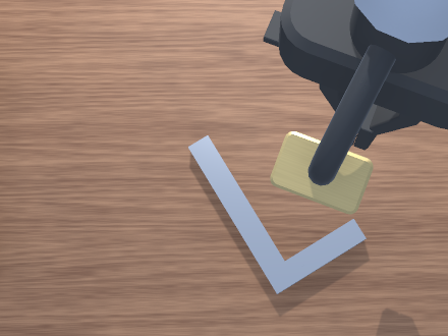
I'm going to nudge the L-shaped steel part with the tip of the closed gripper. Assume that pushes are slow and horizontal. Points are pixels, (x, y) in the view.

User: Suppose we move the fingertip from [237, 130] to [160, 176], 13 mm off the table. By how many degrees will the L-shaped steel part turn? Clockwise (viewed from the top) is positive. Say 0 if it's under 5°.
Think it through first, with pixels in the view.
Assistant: In the view, it goes mostly left.
The center of mass is at [268, 226].
The push's line passes above the center of mass.
Pushing left, above the center of mass, turns it counterclockwise.
Answer: -30
